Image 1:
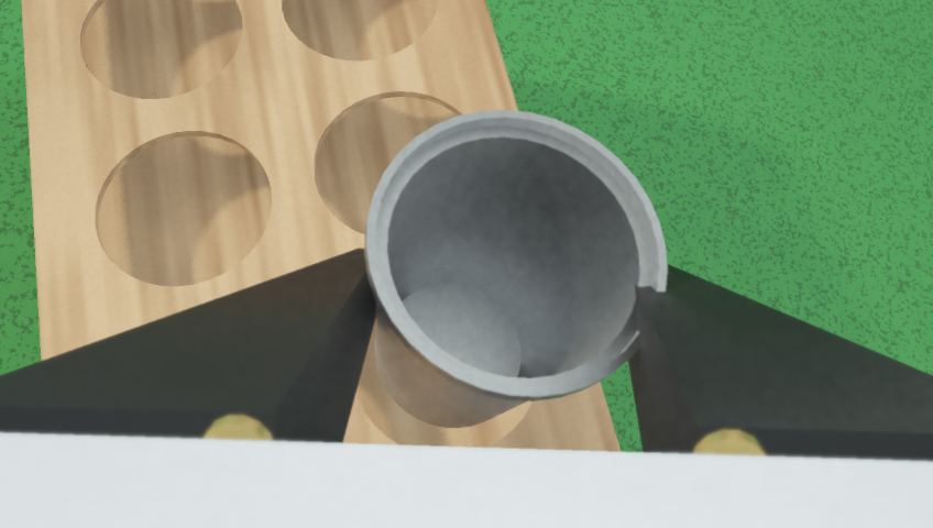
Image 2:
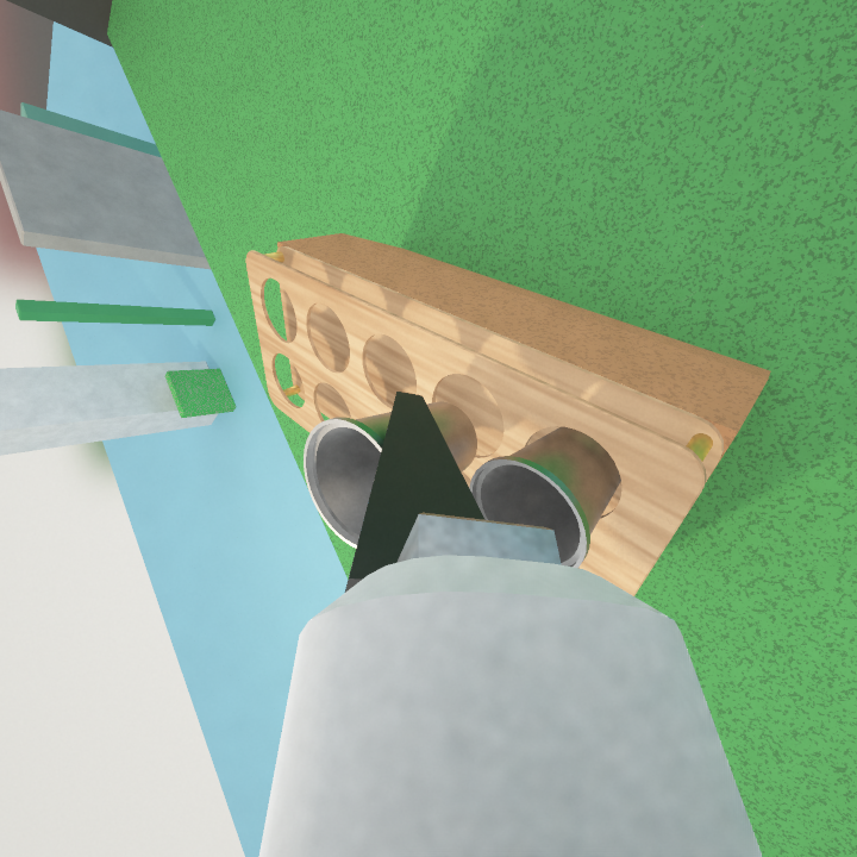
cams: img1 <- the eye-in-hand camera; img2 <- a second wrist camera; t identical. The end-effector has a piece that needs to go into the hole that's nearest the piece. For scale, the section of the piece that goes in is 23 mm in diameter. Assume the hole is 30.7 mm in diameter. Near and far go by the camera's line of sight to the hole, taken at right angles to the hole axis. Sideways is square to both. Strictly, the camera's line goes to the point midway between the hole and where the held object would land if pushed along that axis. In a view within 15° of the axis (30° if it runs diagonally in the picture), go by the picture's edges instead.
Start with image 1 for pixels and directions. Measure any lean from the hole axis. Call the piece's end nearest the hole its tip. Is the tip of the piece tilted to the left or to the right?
The tip is tilted to the left.

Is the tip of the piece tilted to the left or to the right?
The tip is tilted to the left.

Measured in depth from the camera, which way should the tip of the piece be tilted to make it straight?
Toward the camera

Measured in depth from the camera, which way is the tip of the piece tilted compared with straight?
Away from the camera

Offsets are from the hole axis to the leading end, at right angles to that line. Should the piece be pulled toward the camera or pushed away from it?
pushed

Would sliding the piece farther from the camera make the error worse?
No

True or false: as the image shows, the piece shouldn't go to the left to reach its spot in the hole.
False

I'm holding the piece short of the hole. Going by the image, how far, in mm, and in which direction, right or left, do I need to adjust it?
0.8 mm, left
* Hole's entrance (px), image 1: [446, 362]
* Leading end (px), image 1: [451, 351]
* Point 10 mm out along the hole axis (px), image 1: [445, 342]
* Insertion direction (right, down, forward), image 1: [-0.01, 0.41, 0.91]
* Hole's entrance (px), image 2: [465, 417]
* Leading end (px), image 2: [445, 437]
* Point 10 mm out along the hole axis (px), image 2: [446, 428]
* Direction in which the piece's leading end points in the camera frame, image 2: [0.59, -0.28, 0.76]
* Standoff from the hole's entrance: 13.9 mm
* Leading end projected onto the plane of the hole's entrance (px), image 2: [472, 420]
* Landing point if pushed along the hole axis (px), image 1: [452, 379]
